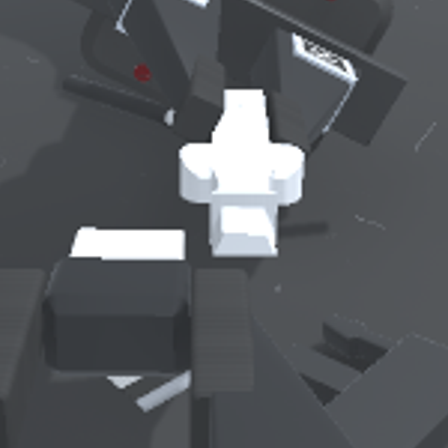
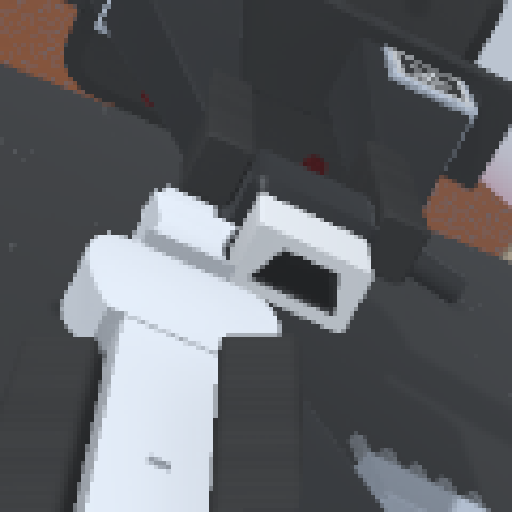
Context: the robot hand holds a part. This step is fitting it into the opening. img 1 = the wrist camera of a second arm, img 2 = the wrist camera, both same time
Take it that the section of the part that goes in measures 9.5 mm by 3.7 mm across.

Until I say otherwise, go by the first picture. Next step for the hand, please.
Shift the part 1.66 cm left and 0.33 cm farther from the camera. Then guide it straight in.
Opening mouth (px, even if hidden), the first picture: (131, 257)
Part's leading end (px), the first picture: (244, 244)
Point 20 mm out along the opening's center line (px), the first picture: (141, 202)
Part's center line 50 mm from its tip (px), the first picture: (239, 130)
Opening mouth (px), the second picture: (301, 279)
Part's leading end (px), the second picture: (185, 208)
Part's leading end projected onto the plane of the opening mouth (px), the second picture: (185, 208)
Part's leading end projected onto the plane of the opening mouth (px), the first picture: (244, 244)
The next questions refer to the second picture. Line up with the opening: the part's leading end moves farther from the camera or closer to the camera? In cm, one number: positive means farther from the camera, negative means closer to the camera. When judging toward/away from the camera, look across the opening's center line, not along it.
0.90
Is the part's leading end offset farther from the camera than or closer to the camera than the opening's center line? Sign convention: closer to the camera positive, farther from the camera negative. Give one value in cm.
0.90
